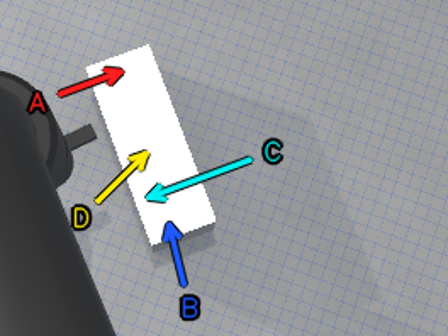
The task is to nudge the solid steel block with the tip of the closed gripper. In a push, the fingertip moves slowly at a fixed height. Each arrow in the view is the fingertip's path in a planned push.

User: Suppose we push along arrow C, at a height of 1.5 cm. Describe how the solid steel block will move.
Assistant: It slides, and turns clockwise by about 40° (seen from above).
